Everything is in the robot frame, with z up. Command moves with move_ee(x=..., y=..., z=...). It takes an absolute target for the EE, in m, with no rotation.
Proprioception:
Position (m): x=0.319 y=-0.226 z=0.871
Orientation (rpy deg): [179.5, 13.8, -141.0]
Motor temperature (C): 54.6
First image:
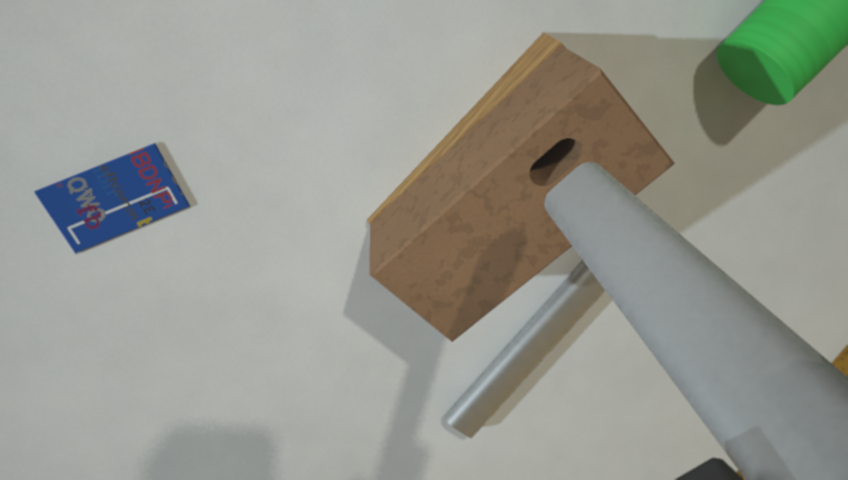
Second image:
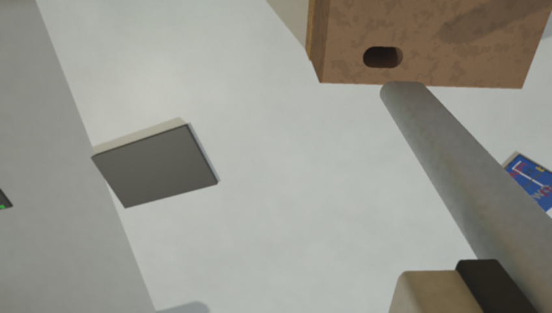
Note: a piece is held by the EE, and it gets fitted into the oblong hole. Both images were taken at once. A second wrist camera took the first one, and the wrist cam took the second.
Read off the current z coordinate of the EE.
0.871 m
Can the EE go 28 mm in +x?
move_ee(x=0.347, y=-0.226, z=0.871)
